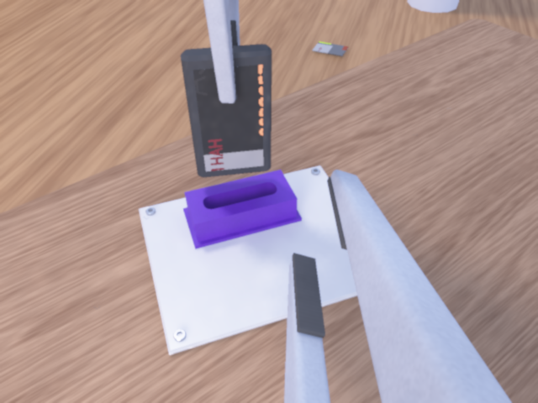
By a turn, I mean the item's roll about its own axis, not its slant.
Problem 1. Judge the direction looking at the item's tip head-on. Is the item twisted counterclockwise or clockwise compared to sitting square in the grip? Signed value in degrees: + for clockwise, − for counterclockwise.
+14

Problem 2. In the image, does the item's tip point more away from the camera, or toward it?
away
